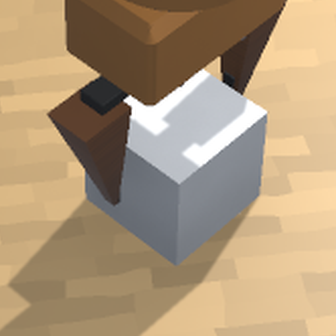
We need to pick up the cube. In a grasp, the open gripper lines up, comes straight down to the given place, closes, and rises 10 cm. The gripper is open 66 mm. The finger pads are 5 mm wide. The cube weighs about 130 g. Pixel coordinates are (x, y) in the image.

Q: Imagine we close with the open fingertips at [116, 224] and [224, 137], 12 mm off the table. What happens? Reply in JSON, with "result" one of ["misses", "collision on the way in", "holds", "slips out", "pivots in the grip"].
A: {"result": "holds"}
